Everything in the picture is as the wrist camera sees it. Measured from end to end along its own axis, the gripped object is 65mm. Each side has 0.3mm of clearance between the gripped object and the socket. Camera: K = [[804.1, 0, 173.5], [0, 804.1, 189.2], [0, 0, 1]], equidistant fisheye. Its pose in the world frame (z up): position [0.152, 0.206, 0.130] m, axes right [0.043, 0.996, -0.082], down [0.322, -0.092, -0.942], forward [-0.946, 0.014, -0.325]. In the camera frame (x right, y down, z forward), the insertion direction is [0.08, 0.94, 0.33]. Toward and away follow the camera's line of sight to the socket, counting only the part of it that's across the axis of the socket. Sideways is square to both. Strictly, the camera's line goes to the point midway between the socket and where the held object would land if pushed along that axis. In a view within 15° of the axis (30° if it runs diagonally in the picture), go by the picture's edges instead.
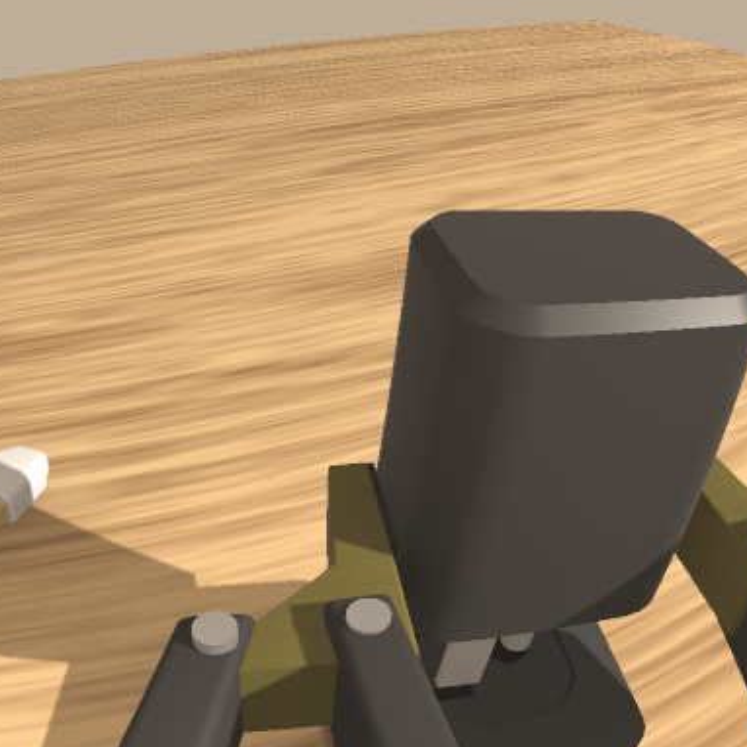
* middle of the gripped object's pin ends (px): (478, 646)
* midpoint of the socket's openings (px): (471, 653)
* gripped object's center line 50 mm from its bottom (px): (566, 366)
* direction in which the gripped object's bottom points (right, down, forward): [0.00, 0.95, 0.33]
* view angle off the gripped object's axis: 41.6 deg
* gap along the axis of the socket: 2 mm
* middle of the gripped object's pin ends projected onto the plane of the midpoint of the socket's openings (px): (476, 653)
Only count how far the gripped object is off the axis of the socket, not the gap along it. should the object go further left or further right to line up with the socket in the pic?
further left
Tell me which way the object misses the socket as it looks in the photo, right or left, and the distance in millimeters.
Right, 1 millimeter
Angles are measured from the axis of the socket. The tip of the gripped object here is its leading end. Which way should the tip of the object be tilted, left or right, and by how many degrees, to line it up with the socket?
Right, 4.3 degrees
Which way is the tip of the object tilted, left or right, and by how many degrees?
Left, 4.3 degrees
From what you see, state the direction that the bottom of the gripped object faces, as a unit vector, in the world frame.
[0.00, -0.08, -1.00]
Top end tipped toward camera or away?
away
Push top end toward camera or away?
toward
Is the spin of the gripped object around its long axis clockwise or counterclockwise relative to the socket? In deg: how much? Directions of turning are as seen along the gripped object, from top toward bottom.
0.0 deg
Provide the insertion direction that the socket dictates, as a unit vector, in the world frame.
[0.00, 0.00, -1.00]
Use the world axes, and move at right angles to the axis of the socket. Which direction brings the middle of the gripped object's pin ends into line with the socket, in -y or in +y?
-y
